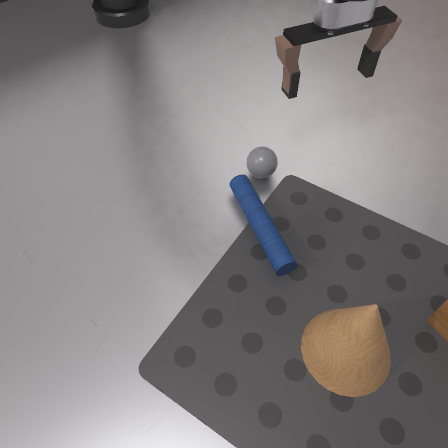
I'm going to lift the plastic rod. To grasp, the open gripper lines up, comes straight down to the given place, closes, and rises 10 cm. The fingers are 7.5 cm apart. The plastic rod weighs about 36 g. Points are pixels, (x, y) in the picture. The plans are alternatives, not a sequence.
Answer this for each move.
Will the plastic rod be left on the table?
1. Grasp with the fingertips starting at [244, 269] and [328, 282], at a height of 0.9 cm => Yes.
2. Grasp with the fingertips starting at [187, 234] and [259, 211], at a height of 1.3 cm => Yes.
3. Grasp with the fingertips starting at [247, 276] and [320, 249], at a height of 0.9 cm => No.
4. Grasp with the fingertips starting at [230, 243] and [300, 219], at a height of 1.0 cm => No.
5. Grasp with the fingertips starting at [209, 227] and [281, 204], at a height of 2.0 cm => Yes.
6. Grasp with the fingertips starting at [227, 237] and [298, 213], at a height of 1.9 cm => Yes.
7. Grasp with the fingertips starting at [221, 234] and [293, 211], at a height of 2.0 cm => Yes.
